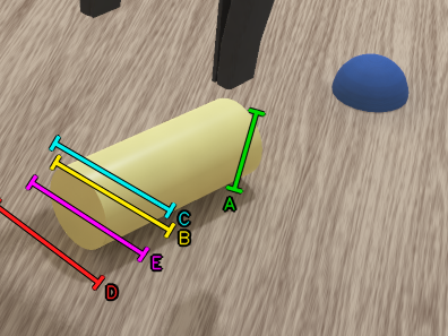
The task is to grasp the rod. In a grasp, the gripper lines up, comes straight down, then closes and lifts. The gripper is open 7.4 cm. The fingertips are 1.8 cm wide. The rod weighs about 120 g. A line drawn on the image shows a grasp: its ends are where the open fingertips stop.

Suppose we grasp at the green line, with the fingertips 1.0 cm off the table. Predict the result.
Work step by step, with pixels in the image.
Open fingertips: (234, 189) and (256, 112)
Way in: a finger hits the rod at (220, 150).
Answer: A finger hits the rod on the way in.
